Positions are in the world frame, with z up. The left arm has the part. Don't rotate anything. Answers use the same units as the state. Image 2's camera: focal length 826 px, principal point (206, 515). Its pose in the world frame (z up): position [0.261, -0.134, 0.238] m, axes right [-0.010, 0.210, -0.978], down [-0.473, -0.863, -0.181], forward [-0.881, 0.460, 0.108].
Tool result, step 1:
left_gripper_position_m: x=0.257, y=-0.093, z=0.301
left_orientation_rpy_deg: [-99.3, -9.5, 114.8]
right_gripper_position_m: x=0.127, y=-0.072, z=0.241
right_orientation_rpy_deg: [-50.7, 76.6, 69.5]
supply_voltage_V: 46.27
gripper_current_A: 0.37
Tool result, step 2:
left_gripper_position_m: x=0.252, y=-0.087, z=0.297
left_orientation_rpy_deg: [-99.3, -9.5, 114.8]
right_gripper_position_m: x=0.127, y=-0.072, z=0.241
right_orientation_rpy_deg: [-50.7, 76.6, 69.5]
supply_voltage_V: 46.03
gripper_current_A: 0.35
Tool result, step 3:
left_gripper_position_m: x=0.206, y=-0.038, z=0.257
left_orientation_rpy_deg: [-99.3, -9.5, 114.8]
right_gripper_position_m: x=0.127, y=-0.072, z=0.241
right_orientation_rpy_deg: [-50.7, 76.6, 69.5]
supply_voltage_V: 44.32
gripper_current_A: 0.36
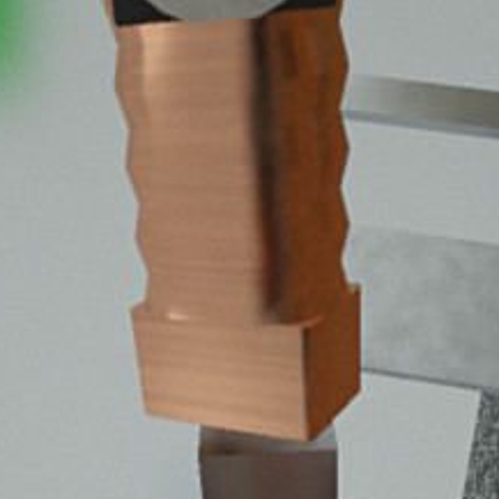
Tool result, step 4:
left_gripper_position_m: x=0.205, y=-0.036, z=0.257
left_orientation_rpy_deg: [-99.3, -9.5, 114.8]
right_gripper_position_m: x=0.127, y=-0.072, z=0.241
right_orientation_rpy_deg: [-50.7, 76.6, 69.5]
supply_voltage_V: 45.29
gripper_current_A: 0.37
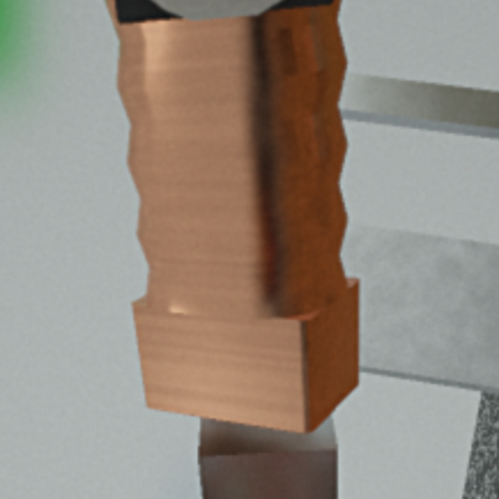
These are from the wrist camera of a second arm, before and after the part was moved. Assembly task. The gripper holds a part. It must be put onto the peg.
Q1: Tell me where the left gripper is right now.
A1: x=0.205, y=-0.036, z=0.257
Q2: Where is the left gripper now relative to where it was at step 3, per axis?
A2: x=-0.001, y=0.002, z=0.000
